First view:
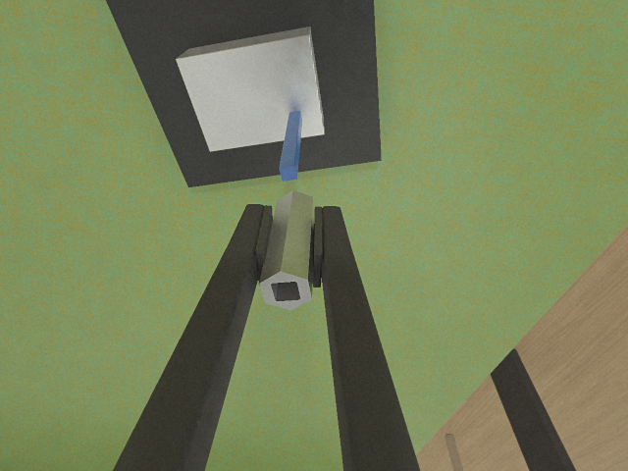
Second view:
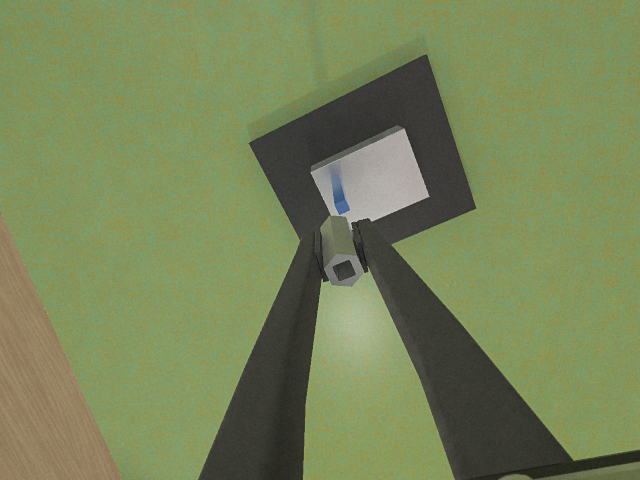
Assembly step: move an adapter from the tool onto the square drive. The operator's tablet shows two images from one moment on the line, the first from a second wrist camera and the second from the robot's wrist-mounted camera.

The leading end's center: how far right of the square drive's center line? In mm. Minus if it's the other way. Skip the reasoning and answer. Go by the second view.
-5

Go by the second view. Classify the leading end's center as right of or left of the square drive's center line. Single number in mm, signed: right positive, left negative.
-5

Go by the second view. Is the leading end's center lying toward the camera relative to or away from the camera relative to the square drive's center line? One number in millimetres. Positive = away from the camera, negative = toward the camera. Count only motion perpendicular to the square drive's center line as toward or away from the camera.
1

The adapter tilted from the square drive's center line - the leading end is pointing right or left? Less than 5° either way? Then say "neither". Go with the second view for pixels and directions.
neither

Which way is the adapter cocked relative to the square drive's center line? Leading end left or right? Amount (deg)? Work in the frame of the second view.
left, 1°

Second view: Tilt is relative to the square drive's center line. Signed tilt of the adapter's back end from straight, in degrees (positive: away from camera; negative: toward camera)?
+2°

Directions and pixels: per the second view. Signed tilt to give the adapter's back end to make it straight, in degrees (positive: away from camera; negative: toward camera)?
-2°

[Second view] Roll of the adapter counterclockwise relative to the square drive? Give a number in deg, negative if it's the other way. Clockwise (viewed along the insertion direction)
-1
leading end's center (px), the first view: (296, 207)
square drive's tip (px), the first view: (288, 173)
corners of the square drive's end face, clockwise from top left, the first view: (278, 167), (294, 165), (297, 179), (282, 181)
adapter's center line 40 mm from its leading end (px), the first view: (286, 291)
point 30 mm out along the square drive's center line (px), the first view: (282, 216)
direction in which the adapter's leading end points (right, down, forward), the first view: [0.03, -0.60, 0.80]
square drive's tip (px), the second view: (342, 207)
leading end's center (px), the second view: (336, 228)
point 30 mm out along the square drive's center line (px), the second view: (346, 227)
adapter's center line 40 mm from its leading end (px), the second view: (344, 270)
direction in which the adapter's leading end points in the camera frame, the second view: [-0.03, -0.40, 0.92]
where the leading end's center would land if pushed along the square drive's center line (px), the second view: (333, 211)
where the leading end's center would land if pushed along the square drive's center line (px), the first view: (299, 171)
